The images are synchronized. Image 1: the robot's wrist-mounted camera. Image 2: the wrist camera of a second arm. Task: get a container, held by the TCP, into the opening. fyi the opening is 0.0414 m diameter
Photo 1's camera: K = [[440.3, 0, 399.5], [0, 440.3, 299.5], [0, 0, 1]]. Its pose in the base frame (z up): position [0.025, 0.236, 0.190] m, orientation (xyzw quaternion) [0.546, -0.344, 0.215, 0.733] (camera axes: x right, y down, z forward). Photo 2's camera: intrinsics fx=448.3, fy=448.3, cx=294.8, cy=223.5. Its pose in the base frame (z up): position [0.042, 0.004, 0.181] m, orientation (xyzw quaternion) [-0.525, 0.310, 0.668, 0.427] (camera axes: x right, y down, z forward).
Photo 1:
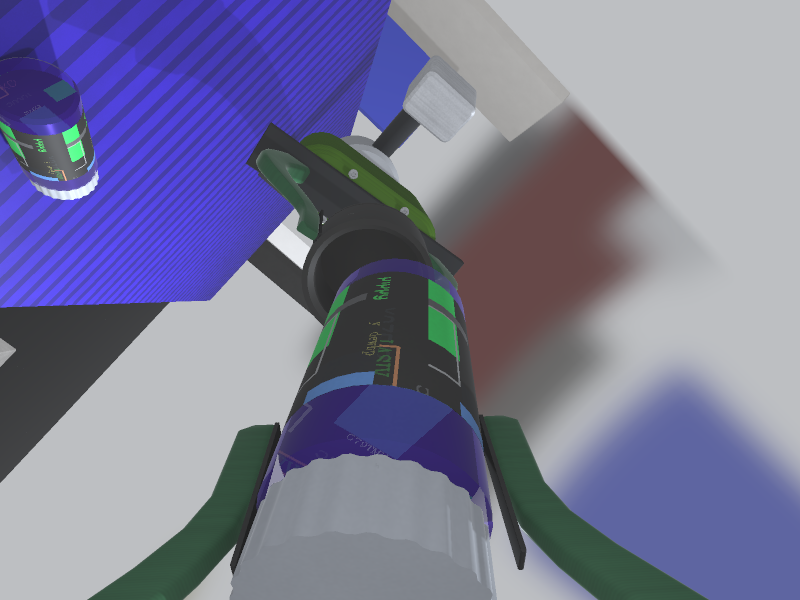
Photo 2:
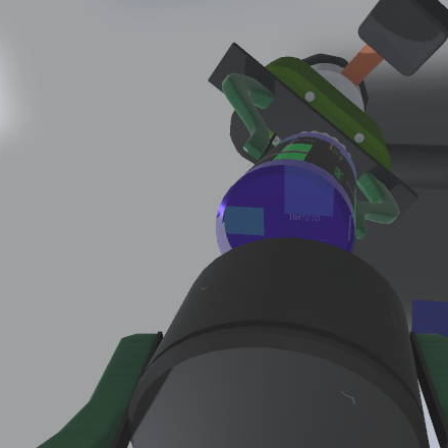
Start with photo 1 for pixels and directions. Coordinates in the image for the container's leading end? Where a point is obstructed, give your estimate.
(398, 316)
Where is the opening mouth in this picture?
(368, 284)
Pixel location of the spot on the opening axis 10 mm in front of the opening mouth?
(368, 294)
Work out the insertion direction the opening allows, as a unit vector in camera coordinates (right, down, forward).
[-0.04, -0.40, 0.92]
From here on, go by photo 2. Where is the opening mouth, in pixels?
(293, 336)
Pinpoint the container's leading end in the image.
(282, 237)
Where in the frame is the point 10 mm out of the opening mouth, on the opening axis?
(298, 308)
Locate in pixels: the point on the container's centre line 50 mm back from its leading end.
(303, 191)
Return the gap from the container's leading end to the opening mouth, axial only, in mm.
31.9 mm
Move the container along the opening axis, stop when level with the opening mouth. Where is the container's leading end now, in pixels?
(263, 306)
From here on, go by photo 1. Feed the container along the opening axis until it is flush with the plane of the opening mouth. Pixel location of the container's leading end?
(394, 278)
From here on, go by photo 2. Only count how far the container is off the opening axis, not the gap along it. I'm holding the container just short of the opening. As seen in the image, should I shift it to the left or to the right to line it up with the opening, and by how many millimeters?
To the right, 7.9 mm
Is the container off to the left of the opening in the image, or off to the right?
It's off to the left.
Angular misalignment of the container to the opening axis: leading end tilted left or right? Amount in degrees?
Left, 3°
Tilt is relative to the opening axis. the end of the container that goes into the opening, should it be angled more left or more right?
right
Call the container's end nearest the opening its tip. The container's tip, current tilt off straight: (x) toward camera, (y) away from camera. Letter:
x
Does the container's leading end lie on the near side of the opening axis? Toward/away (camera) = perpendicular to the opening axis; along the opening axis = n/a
Yes
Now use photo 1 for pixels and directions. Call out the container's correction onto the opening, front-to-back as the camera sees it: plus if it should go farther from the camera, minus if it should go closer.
+2.1 mm
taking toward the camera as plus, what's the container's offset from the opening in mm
+2.1 mm
